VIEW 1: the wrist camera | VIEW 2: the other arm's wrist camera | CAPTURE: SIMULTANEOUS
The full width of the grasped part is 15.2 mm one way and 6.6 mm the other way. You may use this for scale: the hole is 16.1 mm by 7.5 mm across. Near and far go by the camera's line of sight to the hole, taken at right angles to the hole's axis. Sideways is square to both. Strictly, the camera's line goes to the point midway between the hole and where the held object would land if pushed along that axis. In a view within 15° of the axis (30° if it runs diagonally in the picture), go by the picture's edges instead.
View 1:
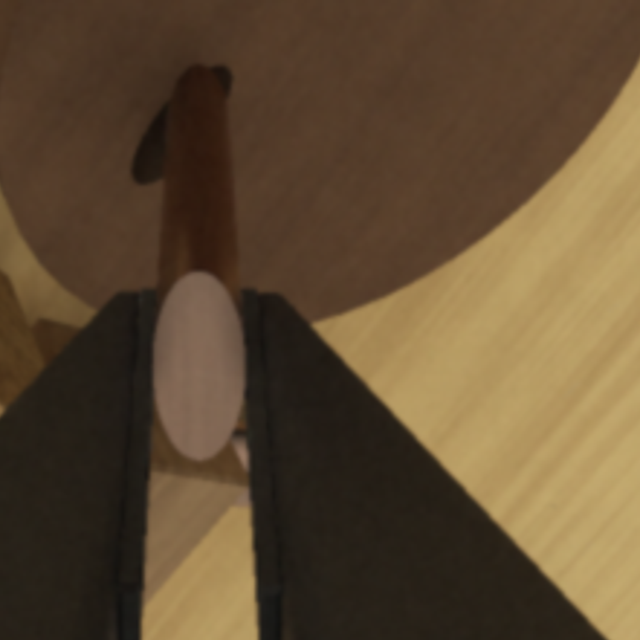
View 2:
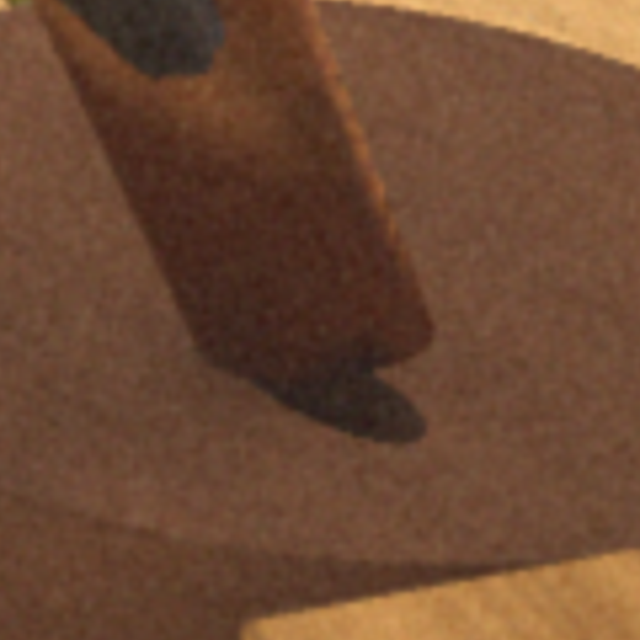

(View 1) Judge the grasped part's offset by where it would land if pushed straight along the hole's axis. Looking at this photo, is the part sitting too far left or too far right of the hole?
It's sitting too far right.
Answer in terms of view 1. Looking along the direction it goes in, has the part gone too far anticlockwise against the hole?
Yes
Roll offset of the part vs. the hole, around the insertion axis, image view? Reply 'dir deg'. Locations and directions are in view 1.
ccw 33.8
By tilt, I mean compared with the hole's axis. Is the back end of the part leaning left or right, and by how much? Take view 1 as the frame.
Left, 13.3°
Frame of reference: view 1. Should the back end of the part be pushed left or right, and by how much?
Right, 13.3°
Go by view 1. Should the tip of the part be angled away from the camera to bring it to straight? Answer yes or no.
no
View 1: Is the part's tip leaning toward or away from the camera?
It's leaning away from the camera.
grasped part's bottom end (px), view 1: (198, 134)
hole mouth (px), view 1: (181, 125)
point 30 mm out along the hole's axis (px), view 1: (322, 348)
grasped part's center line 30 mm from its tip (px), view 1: (198, 296)
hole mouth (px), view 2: (322, 385)
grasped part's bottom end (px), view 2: (314, 339)
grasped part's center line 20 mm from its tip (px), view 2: (218, 111)
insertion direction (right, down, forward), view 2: [-0.10, 0.88, 0.47]
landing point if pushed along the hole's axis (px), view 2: (310, 377)
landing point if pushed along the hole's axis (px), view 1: (187, 117)
